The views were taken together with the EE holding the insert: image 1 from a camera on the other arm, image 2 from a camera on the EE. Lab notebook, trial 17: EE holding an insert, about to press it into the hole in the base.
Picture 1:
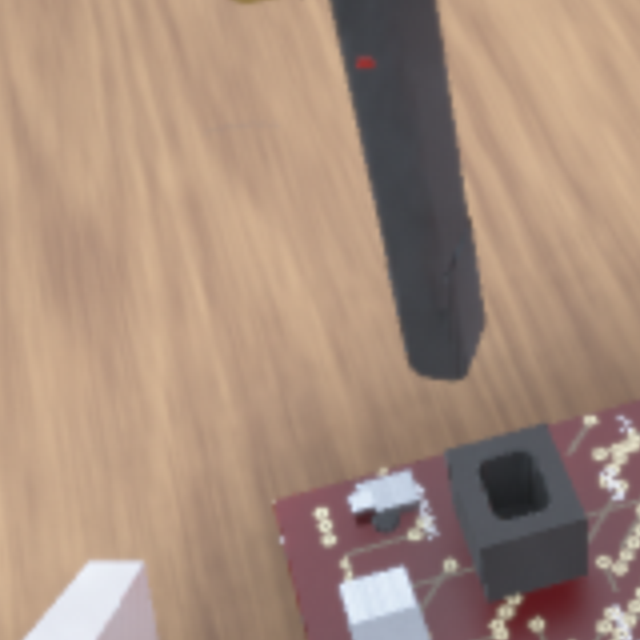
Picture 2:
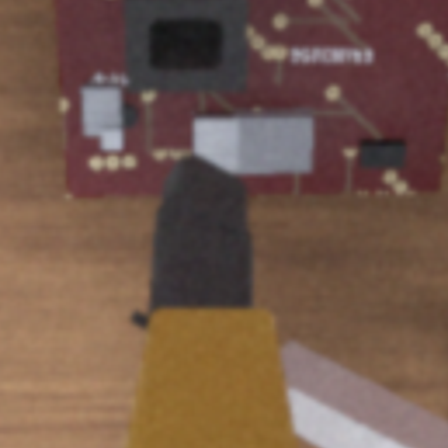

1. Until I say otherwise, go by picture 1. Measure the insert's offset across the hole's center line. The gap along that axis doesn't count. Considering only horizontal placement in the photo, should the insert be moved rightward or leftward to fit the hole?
It should be moved rightward.
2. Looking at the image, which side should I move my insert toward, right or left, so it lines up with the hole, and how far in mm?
Right, 5 mm
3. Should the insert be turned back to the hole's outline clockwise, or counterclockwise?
counterclockwise
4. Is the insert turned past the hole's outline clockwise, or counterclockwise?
clockwise
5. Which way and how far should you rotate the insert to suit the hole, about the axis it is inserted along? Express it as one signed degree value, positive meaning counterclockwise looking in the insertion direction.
+31°
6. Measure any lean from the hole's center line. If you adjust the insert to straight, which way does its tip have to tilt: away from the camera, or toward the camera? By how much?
Away from the camera, 2 degrees
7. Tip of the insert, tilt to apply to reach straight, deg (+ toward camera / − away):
-2°
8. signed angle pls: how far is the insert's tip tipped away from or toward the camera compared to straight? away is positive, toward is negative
-2°
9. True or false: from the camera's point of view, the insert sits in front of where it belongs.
True
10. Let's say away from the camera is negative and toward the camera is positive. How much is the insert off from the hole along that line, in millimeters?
+3 mm
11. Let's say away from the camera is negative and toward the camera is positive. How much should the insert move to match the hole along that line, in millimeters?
-3 mm
